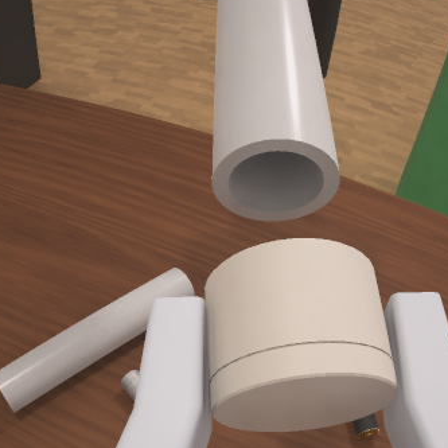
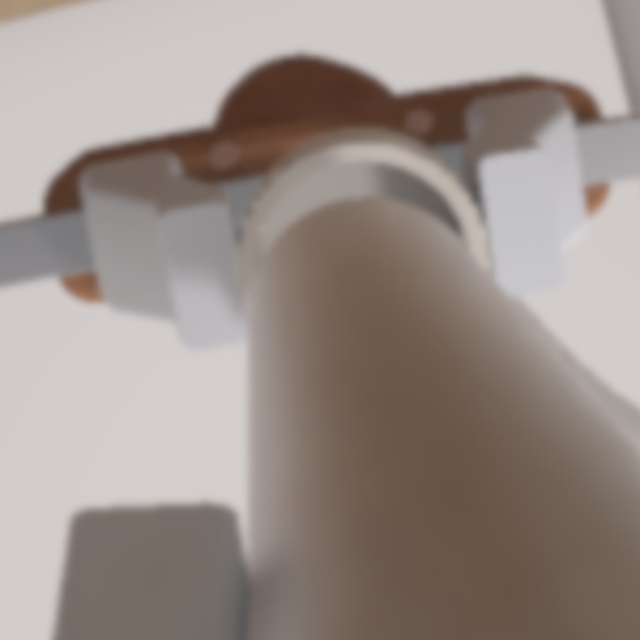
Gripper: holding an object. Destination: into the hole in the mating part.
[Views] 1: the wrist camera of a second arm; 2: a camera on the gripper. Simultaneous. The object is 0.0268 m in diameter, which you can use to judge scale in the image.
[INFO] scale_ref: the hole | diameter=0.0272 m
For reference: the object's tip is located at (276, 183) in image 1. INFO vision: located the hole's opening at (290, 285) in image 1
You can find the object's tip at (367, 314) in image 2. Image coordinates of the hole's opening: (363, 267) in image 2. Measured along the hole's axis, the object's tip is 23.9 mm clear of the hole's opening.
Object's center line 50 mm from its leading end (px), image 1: (265, 47)
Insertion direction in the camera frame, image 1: [0.09, 0.91, -0.40]
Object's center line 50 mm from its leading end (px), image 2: (407, 423)
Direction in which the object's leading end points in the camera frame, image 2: [-0.08, -0.34, 0.94]
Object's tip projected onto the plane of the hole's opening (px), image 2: (364, 280)
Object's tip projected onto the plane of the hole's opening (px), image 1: (289, 281)
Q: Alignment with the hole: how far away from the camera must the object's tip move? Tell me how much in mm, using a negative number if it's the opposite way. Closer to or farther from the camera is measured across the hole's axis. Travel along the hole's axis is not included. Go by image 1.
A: 1.7
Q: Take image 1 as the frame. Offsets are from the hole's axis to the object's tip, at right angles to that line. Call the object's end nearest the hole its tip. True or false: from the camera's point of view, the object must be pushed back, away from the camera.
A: True
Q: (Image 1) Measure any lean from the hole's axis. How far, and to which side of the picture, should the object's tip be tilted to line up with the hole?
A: 3° to the right
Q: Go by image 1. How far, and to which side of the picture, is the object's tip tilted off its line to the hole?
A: 3° to the left
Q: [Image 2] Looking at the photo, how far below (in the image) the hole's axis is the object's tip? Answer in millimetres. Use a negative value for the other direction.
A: 1.7
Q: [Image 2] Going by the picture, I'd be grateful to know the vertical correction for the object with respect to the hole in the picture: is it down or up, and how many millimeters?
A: Up, 1.7 mm
